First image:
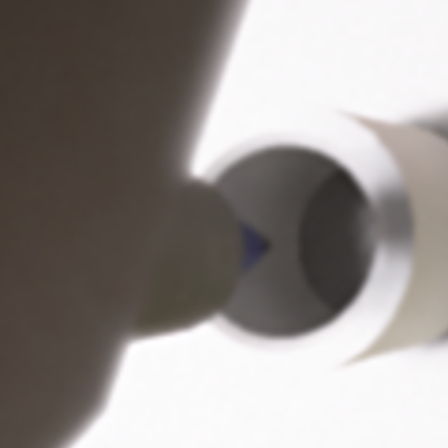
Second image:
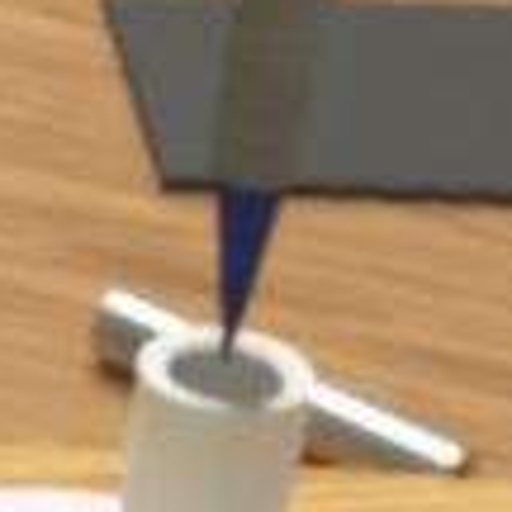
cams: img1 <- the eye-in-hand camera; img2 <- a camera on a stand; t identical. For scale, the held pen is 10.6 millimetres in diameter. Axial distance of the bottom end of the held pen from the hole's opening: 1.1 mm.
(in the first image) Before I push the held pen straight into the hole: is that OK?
Yes. It's lined up and straight, so push it straight in.
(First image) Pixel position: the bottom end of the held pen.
x=263, y=245
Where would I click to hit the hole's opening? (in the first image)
x=279, y=243
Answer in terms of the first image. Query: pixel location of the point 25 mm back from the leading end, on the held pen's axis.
x=167, y=253
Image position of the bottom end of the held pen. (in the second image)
x=225, y=358
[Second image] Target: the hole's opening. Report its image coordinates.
x=226, y=370
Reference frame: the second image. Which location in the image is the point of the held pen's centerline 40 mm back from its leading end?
x=270, y=53
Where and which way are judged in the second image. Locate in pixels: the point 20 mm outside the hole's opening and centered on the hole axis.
x=250, y=221
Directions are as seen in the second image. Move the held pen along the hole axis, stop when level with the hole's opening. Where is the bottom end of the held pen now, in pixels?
x=224, y=366
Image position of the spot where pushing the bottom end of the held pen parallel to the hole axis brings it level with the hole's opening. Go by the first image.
x=267, y=245
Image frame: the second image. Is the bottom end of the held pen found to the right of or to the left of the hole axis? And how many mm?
left, 0.3 mm
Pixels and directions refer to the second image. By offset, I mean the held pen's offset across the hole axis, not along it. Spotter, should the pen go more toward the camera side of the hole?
Yes
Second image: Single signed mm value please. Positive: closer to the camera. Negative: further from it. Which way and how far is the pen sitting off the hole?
-1.0
